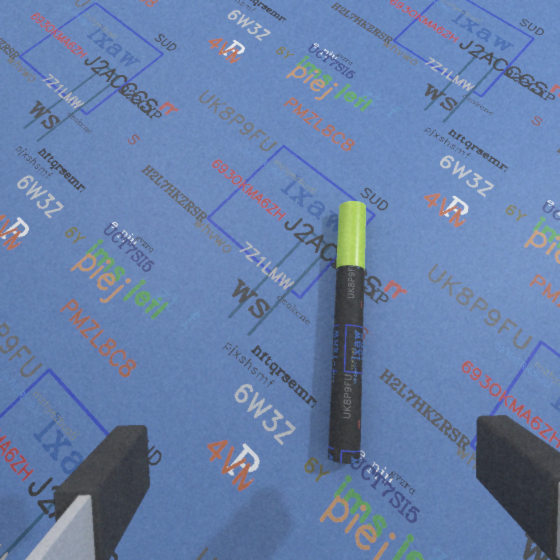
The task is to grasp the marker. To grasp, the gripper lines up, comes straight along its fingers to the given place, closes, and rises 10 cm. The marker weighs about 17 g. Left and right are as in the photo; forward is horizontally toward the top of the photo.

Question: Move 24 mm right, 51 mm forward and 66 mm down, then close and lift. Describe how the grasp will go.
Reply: It's held firmly, and lifts cleanly.
